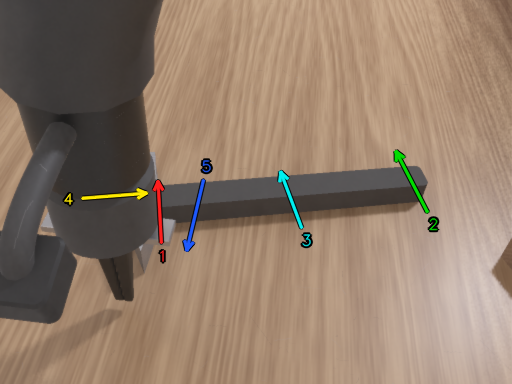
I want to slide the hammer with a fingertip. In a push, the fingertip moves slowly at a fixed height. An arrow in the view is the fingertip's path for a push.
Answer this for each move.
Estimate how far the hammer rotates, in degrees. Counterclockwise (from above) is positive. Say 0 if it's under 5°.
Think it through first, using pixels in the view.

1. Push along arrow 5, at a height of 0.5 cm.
Center of mass: [160, 199]
Path: [203, 180] to [186, 249]
Looking along the push, its line passes 3.2 cm left of the center of mass.
Pushing on the left turns it clockwise.
Answer: -59
